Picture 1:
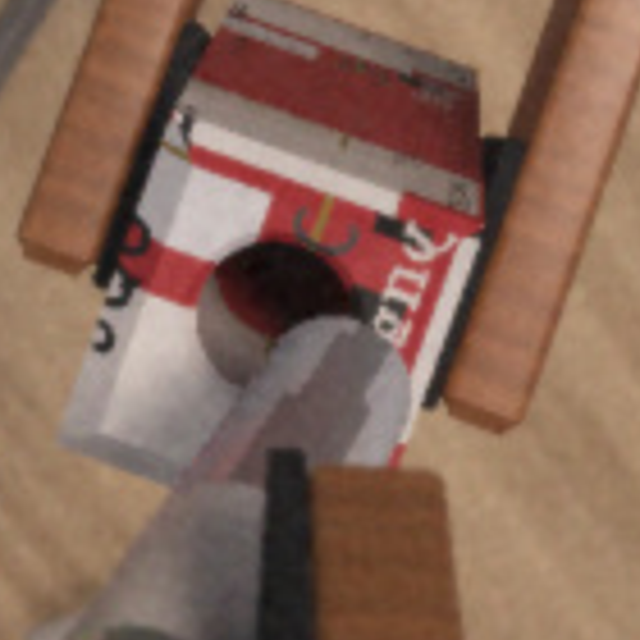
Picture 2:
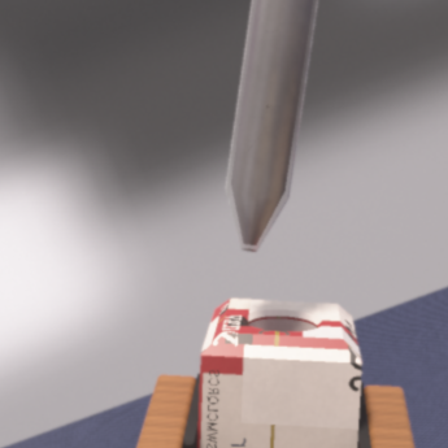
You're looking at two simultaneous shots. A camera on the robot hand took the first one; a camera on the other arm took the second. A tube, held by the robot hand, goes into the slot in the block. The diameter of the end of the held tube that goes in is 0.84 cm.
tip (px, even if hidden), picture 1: (354, 360)
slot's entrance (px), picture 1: (273, 321)
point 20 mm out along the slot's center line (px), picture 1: (254, 400)
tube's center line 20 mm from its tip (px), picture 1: (300, 451)
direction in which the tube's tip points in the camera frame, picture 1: [0.20, -0.04, 0.98]
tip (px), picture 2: (249, 250)
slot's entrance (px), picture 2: (283, 320)
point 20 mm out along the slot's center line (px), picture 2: (289, 171)
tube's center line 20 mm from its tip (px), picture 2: (270, 98)
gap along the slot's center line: 10 mm
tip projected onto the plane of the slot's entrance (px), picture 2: (246, 321)
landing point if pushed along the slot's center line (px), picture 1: (359, 324)
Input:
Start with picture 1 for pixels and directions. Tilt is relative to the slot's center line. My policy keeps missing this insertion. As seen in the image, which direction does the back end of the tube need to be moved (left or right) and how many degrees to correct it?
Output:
Right, 6 degrees
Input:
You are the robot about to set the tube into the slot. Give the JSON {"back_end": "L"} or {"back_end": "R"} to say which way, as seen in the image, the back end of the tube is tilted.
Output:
{"back_end": "L"}
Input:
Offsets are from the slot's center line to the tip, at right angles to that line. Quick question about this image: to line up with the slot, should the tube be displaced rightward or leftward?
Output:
It should be displaced leftward.
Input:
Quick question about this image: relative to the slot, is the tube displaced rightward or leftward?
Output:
It's displaced rightward.
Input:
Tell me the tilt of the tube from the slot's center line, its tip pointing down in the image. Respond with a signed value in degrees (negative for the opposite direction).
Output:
-1
